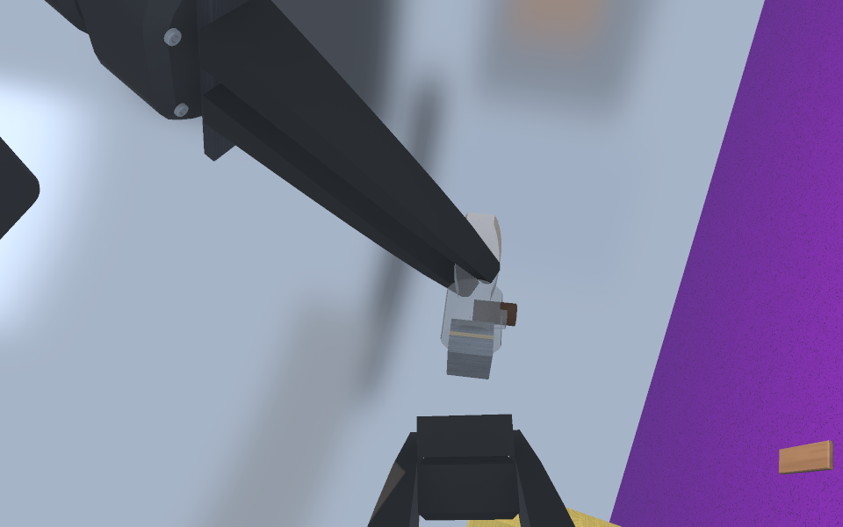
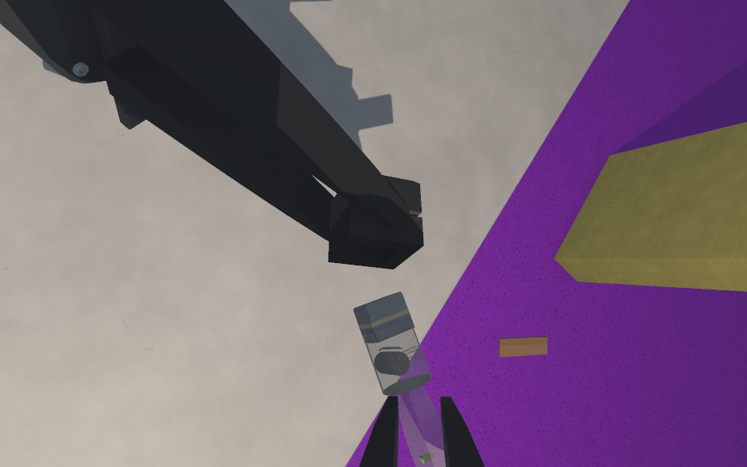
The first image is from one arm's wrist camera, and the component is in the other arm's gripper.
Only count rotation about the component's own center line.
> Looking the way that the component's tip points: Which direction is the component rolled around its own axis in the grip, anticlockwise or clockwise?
Clockwise

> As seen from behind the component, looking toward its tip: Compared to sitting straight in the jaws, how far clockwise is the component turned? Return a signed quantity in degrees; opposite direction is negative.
+26

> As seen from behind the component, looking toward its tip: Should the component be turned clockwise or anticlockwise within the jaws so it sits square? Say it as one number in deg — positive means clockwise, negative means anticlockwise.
-26

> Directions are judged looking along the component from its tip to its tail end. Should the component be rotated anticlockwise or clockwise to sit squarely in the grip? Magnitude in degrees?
Clockwise, 26°
